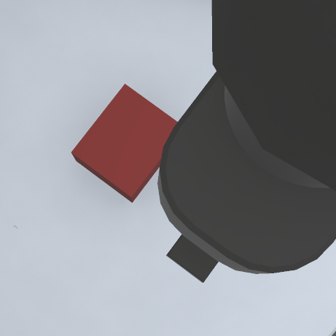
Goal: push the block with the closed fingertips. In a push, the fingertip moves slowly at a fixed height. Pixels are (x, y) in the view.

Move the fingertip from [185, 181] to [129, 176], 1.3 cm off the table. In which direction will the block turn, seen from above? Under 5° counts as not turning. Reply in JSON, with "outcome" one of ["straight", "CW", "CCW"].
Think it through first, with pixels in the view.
In the view, it goes mostly left.
The center of mass is at [128, 144].
The push's line passes below the center of mass.
Pushing left, below the center of mass, turns it clockwise.
Answer: {"outcome": "CW"}
